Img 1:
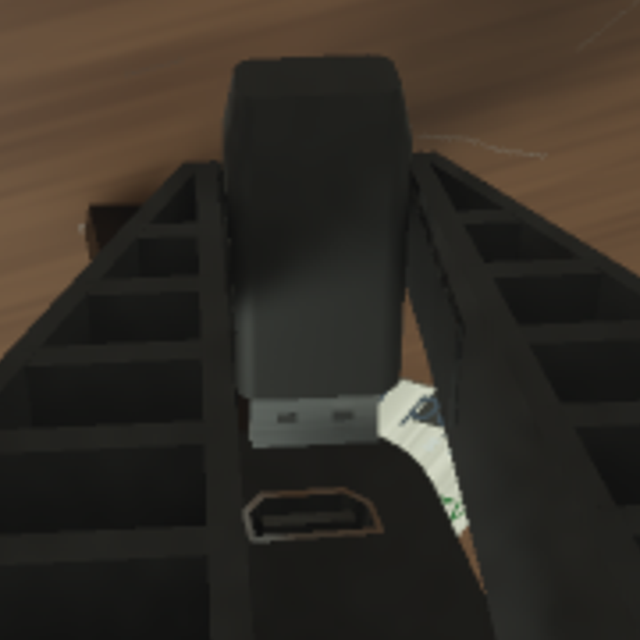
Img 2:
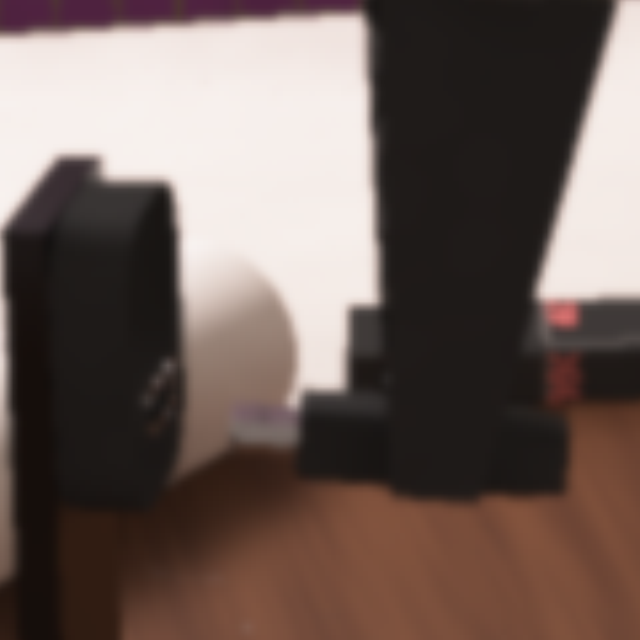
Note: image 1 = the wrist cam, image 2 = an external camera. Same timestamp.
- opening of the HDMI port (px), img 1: [310, 513]
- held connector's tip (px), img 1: [312, 432]
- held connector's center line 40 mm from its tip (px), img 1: [315, 118]
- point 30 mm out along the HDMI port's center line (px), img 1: [375, 318]
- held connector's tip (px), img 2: [230, 427]
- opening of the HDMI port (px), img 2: [161, 398]
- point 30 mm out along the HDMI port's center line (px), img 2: [385, 405]
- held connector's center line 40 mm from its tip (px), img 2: [530, 452]
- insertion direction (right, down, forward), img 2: [-0.99, -0.02, 0.10]
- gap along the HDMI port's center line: 9.0 mm
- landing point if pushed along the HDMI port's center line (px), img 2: [163, 425]
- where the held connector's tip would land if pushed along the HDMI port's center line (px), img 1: [295, 485]
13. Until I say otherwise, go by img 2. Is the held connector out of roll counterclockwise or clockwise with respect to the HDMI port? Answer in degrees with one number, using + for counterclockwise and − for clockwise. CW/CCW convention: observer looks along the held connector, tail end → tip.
-11
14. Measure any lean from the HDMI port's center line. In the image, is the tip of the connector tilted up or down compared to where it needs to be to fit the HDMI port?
up
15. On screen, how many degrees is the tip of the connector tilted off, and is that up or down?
3°, up
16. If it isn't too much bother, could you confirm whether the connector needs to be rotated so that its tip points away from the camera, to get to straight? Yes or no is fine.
Yes
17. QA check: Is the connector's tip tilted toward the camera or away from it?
The tip is tilted 13° toward the camera.
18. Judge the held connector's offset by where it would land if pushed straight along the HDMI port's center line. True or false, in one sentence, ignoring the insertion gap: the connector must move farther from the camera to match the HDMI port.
False, it must not move farther from the camera.
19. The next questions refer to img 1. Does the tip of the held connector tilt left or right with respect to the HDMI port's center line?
right
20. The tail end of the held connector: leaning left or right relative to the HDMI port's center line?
left
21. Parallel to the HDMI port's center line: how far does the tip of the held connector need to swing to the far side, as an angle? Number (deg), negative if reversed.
1
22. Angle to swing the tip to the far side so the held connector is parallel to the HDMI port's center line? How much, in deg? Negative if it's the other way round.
1
